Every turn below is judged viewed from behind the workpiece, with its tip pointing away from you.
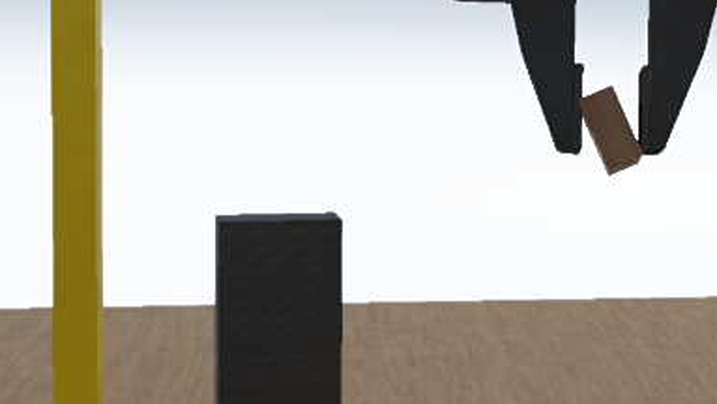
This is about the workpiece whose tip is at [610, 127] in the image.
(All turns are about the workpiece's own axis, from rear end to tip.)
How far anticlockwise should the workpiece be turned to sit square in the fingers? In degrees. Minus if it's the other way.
25
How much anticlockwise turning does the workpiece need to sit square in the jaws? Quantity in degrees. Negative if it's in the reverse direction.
25
